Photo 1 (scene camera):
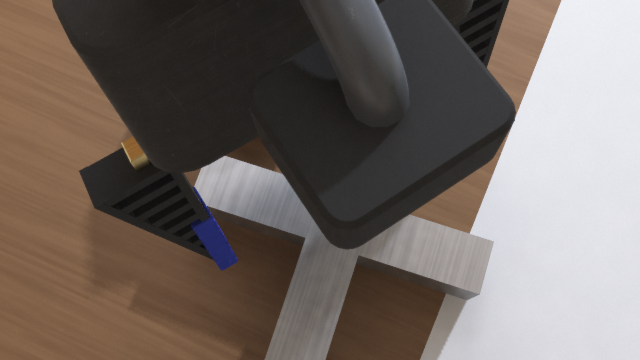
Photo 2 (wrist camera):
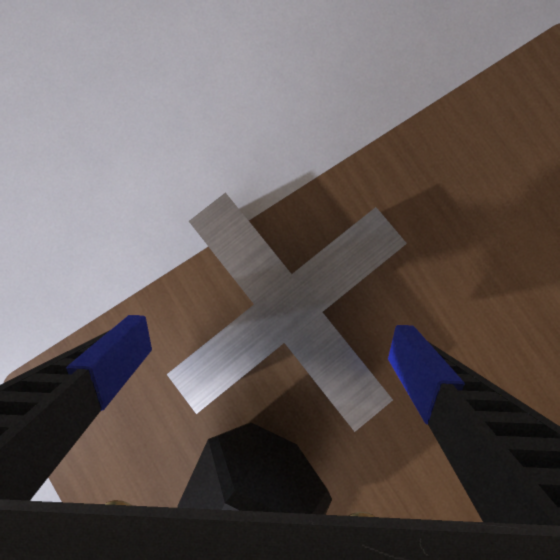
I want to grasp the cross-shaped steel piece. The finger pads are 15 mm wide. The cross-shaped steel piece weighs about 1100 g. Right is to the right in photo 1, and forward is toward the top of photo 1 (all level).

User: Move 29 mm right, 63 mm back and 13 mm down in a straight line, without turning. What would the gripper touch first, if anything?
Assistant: The cross-shaped steel piece
